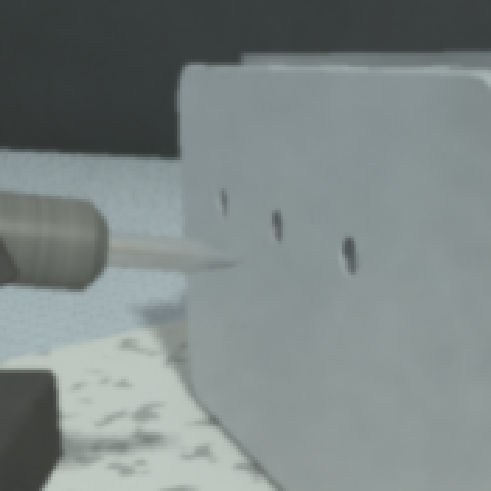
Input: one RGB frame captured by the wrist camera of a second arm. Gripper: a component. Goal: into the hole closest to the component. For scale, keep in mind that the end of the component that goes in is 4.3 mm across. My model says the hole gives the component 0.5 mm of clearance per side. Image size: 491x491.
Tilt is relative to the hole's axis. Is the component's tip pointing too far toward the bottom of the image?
Yes

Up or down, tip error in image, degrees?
Down 10.1°
